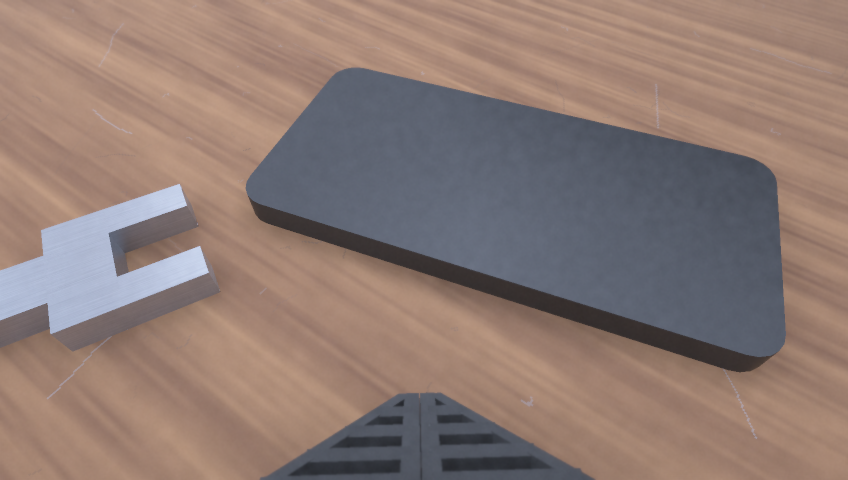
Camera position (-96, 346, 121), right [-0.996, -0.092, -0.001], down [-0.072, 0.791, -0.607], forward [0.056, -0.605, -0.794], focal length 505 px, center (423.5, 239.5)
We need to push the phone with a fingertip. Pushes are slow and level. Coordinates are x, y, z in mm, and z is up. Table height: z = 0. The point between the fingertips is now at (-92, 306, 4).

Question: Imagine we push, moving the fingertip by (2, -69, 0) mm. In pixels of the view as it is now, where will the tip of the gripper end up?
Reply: (435, 190)

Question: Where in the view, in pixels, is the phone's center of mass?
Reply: (509, 189)

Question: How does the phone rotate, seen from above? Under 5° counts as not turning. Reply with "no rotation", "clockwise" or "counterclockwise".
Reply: clockwise

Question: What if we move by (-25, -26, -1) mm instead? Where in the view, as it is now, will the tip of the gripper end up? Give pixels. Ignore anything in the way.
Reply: (525, 322)

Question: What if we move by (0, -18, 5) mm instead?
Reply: (427, 328)
